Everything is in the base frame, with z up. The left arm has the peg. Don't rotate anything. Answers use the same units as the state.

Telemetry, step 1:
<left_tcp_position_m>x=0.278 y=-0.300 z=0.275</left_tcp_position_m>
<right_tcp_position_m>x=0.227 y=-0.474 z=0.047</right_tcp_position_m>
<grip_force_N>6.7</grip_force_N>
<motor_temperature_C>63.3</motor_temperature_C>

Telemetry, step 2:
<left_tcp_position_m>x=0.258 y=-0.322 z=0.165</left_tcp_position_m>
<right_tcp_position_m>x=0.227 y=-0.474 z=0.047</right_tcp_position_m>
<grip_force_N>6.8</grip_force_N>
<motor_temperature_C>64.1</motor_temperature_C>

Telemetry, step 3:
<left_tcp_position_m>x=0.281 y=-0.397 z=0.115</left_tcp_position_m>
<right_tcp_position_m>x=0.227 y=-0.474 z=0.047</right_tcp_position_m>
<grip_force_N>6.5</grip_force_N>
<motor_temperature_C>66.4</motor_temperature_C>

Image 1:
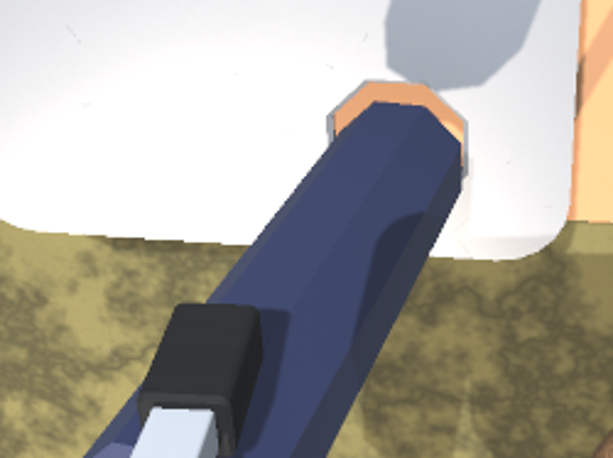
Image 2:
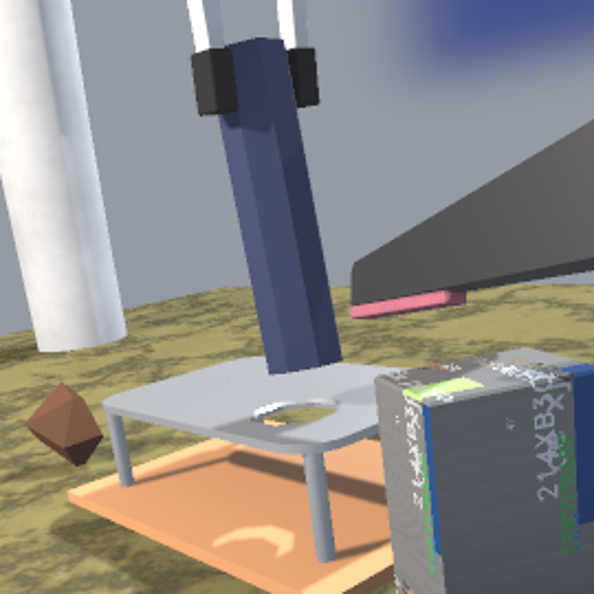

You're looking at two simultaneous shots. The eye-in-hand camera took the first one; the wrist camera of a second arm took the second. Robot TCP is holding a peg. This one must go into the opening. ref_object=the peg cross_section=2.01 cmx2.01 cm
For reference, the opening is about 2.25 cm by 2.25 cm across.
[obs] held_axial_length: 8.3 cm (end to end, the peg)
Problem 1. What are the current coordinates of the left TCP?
x=0.281 y=-0.397 z=0.115
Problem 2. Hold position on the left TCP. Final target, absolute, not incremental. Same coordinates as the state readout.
x=0.281 y=-0.397 z=0.115
